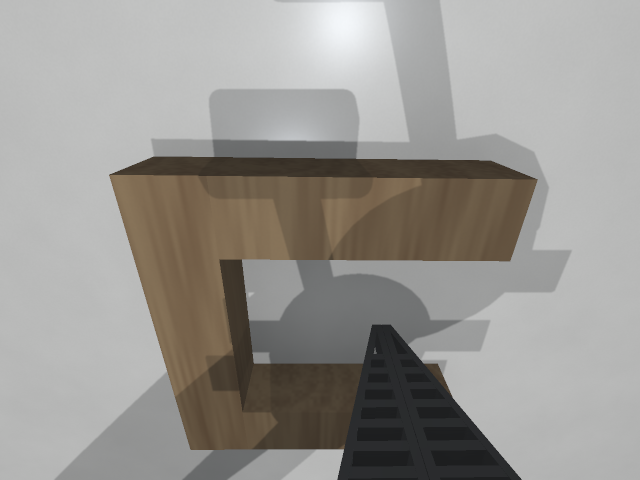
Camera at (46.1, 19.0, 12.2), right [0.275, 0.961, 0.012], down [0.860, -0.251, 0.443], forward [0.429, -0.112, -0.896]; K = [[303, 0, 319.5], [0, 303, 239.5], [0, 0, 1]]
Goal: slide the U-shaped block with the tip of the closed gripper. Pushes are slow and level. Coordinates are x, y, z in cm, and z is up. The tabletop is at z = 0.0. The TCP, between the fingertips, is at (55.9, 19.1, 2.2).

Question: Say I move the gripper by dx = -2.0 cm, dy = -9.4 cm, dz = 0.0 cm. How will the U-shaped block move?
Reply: It slides along with almost no turn.

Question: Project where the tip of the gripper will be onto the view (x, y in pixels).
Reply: (162, 344)

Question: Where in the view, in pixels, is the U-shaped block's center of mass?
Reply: (294, 323)

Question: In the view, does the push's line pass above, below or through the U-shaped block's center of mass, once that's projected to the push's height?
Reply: Through it

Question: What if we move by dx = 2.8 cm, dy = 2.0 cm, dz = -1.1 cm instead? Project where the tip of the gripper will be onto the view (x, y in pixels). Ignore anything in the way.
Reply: (425, 348)
